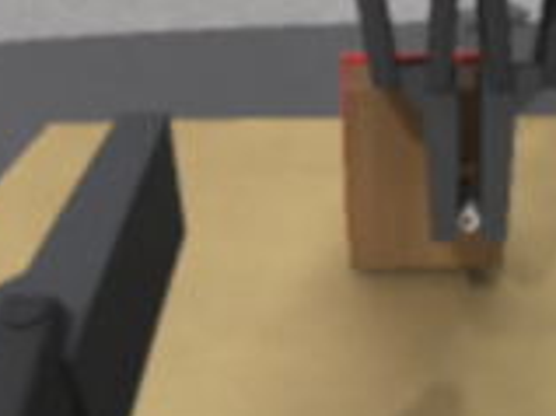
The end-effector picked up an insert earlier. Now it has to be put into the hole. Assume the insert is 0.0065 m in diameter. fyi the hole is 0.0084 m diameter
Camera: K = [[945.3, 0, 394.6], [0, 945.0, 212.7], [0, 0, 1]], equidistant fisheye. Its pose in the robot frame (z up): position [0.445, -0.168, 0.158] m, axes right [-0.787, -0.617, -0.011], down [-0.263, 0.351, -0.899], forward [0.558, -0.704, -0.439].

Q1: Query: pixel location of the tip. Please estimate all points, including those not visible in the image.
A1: (464, 195)
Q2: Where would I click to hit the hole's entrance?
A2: (462, 189)
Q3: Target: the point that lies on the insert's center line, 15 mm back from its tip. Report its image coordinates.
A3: (467, 217)
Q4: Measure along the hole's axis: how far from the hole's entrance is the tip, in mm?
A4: Unclear from this far: about 0 to 22 mm. A closer look would settle it.
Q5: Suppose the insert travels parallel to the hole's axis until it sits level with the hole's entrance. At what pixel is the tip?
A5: (463, 187)
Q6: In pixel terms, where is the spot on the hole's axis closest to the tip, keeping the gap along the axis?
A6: (463, 198)
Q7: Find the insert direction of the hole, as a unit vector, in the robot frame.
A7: [0.62, -0.79, 0.00]
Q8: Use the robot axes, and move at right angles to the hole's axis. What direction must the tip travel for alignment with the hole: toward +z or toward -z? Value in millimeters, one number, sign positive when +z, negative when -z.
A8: -0.8
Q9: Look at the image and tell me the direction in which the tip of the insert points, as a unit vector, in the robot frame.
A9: [0.61, -0.79, 0.00]
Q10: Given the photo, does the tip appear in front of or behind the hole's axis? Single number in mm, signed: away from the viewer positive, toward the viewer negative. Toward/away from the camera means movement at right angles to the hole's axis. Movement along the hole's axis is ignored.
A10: -0.8
